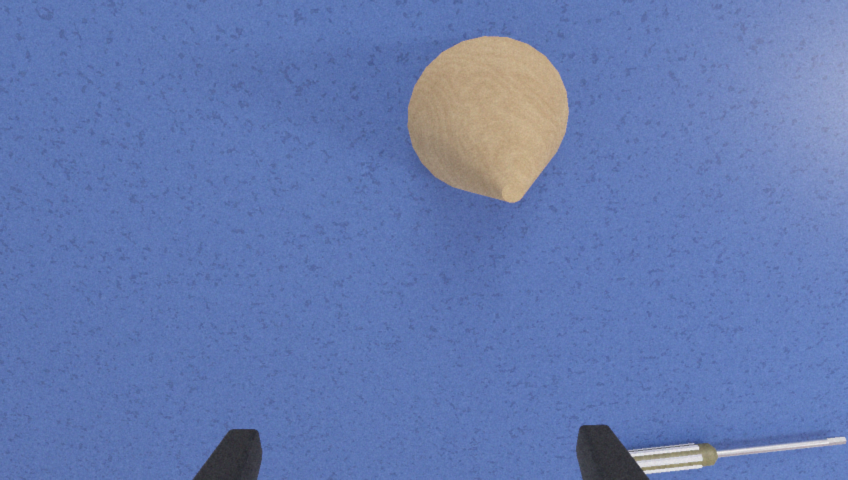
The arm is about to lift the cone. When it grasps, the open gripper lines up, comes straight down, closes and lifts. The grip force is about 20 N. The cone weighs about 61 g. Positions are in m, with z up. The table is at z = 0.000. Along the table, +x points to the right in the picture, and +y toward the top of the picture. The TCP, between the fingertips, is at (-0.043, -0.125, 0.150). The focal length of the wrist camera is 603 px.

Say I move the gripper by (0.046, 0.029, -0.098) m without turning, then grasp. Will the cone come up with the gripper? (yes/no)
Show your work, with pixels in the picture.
Open fingertips: (445, 162) and (653, 161)
Their height above the table: 0.052 m
Way in: clear.
The fingers overlap it by 0.023 m from their tips.
Width at the pads: 0.025 m
Once gripped, the pads press on it about 20° from head-on.
Weight: about 61 g
Center of mass: (493, 135), 0.001 m horizontally from the middle of where it's gripped
The pads can hold that.
Answer: yes
